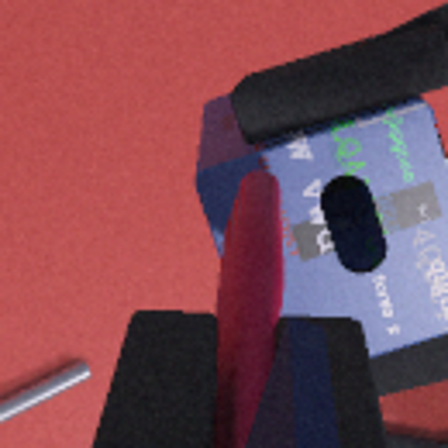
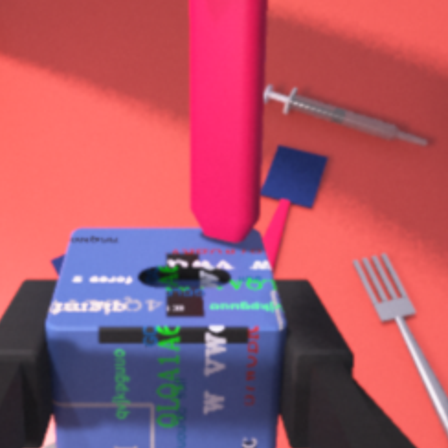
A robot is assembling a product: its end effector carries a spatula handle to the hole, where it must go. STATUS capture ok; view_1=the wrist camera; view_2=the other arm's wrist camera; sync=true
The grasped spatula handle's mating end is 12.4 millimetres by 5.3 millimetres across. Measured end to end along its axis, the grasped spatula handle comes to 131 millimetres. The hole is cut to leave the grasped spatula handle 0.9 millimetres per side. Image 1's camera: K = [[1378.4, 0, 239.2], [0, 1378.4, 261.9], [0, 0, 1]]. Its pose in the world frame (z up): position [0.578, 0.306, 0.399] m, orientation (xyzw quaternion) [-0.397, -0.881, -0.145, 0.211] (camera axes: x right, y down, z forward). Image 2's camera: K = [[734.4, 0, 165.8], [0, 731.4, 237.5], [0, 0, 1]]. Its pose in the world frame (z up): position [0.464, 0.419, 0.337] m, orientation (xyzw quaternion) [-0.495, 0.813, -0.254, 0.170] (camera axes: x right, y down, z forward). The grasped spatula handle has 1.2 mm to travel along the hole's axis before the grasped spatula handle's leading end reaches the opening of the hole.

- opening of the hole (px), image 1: x=353, y=224
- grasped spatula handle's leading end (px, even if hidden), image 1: x=251, y=207
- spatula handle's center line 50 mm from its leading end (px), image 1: x=247, y=326
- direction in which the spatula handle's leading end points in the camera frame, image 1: [0.02, -0.27, 0.96]
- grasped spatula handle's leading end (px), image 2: x=224, y=235
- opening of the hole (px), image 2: x=184, y=276
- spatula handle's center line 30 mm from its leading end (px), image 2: x=227, y=50
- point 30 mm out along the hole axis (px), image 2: x=186, y=78
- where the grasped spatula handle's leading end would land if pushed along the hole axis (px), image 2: x=224, y=242
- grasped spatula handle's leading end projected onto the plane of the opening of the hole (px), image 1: x=251, y=205

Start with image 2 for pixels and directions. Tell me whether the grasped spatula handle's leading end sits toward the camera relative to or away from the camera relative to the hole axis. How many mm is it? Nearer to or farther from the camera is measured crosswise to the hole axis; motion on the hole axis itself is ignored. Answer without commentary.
away, 12.7 mm

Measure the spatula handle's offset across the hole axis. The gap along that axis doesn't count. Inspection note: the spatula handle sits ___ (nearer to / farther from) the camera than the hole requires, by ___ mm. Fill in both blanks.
Farther from, 12.7 mm

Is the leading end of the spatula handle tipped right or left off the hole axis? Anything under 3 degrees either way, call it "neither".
neither

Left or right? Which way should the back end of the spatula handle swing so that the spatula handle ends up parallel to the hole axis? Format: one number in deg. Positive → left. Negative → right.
-1

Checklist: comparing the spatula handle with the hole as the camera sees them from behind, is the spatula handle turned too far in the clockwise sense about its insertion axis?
Yes

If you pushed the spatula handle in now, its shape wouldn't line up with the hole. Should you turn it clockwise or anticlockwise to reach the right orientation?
Turn it anticlockwise.

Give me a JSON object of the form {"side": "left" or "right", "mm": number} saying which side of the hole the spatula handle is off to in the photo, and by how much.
{"side": "right", "mm": 6.1}

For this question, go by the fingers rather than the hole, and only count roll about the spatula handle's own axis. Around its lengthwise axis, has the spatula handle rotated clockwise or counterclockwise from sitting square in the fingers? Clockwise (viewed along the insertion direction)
clockwise

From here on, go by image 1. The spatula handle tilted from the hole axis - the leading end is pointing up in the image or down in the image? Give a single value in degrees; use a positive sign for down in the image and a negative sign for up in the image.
-2

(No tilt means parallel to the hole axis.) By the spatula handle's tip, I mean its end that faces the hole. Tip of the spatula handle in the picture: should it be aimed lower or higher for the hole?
lower
